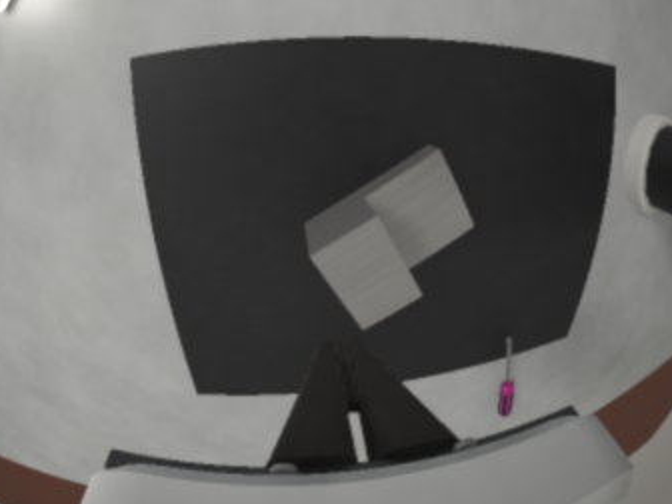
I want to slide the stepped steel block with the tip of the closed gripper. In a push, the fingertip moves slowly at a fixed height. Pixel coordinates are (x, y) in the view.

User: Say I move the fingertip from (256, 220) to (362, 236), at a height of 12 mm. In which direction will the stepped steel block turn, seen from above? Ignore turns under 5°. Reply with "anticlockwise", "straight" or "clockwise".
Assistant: straight
